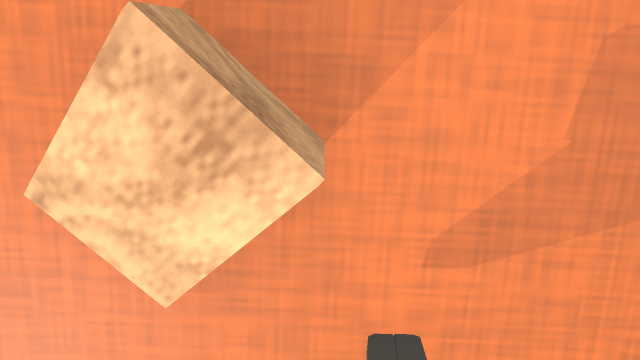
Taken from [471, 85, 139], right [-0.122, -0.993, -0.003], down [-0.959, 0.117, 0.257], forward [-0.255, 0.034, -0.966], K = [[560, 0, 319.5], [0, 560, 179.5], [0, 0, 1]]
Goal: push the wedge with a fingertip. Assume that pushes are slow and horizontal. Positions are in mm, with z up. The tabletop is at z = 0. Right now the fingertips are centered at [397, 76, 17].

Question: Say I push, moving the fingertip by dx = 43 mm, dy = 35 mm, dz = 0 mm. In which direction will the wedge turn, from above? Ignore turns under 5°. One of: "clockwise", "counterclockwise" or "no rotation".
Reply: no rotation
